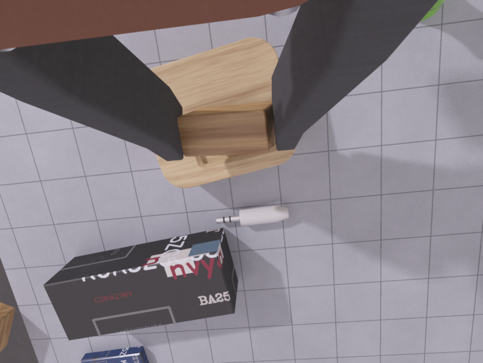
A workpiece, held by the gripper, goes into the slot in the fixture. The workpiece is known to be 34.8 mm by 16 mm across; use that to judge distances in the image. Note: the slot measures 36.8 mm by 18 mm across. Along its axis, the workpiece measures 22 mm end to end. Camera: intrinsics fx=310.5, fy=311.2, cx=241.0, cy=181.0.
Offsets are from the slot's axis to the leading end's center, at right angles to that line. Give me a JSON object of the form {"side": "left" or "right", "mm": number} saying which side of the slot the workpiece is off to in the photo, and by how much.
{"side": "right", "mm": 2.3}
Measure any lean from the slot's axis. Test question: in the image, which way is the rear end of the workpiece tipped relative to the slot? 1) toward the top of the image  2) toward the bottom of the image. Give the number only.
2
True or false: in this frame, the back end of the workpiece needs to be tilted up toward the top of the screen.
True
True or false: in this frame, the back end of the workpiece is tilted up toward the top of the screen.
False
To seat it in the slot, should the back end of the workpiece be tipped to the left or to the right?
right
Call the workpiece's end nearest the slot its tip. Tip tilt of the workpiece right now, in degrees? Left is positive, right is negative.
-13°
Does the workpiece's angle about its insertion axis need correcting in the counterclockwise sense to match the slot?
Yes.
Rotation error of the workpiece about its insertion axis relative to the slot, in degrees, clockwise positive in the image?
+10
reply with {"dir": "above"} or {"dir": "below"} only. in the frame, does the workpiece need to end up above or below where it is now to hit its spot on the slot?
{"dir": "below"}
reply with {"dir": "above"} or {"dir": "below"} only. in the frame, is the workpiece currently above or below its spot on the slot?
{"dir": "above"}
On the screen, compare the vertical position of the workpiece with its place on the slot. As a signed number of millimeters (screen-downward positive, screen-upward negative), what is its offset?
-7.4 mm
